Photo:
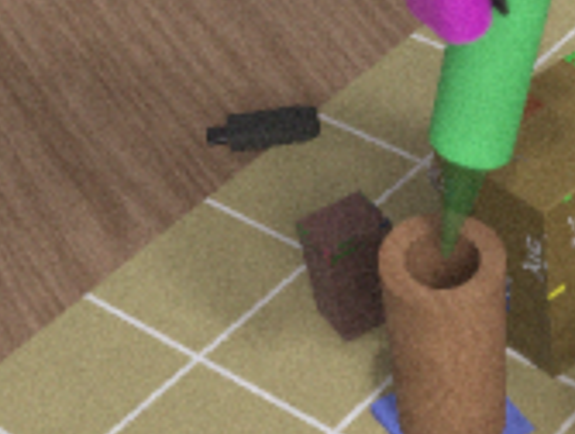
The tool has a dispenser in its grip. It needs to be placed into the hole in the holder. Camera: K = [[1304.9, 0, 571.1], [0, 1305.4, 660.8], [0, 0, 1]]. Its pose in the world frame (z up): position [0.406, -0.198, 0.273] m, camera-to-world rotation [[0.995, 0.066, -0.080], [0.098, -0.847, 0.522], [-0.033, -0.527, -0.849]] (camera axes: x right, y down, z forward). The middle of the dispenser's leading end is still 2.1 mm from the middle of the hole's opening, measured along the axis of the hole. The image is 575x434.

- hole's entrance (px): (442, 259)
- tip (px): (445, 254)
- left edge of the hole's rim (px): (403, 261)
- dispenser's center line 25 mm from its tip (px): (466, 160)
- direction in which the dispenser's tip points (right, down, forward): [-0.26, 0.62, 0.74]
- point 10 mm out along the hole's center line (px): (440, 229)
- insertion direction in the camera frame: [-0.04, 0.44, 0.90]
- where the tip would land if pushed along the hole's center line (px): (445, 260)
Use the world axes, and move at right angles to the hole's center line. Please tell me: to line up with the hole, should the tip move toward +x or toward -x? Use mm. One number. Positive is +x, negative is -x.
-1
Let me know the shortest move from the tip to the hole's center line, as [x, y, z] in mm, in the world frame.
[-0.8, 0.2, 0.1]
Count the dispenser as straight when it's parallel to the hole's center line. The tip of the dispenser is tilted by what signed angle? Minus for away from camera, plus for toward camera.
+12.7°
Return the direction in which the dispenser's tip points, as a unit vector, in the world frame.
[-0.28, -0.16, -0.95]
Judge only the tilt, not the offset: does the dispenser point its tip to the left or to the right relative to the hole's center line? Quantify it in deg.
14.1° left
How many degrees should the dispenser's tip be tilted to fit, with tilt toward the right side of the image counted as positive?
14.1°
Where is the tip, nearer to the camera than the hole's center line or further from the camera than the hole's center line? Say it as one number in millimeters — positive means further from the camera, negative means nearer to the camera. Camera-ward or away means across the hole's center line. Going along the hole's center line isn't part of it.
0
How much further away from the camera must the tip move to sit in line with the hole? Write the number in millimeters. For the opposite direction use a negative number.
0
